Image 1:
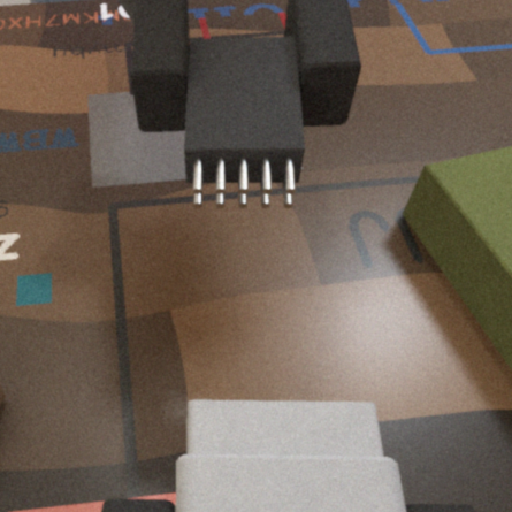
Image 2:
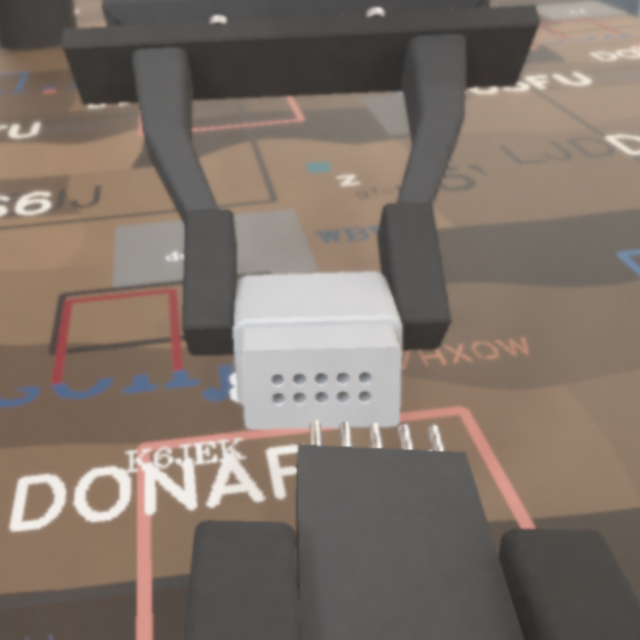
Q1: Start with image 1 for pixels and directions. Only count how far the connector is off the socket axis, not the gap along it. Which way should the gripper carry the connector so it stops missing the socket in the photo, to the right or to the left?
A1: It should carry it to the right.
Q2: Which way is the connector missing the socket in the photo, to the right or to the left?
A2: It's missing it to the left.
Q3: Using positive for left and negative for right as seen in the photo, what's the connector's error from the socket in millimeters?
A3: +2.4 mm
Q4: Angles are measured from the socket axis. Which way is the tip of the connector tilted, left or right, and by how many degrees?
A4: Left, 2 degrees
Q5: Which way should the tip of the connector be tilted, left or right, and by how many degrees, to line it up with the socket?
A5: Right, 2 degrees
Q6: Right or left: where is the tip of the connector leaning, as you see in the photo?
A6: left
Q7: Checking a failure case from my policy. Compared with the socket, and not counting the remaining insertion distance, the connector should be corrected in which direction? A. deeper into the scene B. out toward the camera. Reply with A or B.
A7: A
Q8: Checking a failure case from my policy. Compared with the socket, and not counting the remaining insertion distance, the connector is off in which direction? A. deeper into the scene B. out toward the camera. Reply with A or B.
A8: B
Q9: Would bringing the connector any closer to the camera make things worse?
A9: Yes
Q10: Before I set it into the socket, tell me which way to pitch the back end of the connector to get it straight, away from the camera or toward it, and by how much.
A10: Toward the camera by 2°
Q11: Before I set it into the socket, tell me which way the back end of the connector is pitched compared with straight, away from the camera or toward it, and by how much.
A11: Away from the camera by 2°
